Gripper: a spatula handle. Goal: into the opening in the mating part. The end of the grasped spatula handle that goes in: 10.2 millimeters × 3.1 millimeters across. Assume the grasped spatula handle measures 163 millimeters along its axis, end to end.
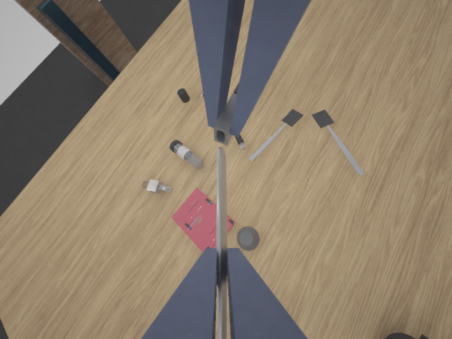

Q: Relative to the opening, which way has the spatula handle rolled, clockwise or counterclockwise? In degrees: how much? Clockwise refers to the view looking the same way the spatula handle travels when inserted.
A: Hard to tell from this view: somewhere between 17° counterclockwise and 49° counterclockwise. A closer look or another angle would help.
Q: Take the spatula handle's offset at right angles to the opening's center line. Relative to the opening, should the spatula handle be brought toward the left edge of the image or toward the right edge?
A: It should be brought toward the left edge.
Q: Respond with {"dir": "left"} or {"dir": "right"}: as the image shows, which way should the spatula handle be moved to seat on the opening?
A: {"dir": "left"}
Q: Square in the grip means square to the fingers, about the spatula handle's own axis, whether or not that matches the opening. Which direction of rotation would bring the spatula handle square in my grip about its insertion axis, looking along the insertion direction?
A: Clockwise
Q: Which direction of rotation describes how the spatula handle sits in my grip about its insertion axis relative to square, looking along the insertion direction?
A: Counterclockwise
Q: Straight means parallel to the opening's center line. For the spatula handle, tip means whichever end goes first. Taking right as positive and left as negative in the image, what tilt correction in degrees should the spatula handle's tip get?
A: 24°
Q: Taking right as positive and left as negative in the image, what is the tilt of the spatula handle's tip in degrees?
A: -24°
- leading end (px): (221, 148)
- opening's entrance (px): (220, 136)
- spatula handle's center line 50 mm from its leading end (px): (222, 220)
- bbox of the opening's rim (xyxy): [216, 130, 225, 142]
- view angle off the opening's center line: 58°
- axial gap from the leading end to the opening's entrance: 9.9 mm
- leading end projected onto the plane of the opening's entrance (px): (227, 138)
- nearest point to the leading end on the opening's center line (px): (215, 146)
